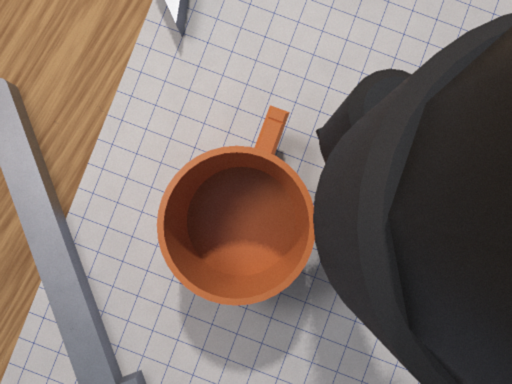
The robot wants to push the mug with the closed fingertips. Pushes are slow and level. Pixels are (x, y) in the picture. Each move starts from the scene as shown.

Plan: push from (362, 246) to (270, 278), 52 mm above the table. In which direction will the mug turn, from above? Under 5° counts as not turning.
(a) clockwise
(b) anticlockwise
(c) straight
a

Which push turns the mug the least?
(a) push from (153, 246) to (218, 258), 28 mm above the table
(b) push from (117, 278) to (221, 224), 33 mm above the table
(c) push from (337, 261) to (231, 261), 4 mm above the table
(b)
